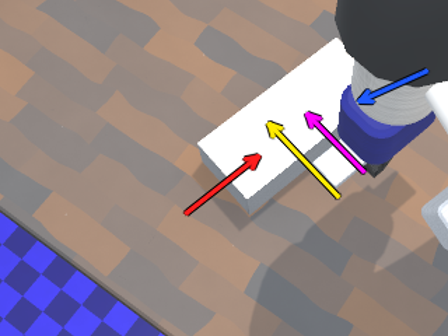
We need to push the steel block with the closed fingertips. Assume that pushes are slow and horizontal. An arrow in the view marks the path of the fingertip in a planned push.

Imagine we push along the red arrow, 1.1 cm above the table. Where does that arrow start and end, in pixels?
From (186, 212) to (257, 156)

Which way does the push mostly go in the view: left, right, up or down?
right

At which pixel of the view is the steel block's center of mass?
(294, 124)

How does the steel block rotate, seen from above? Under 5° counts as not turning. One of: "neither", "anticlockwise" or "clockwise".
neither
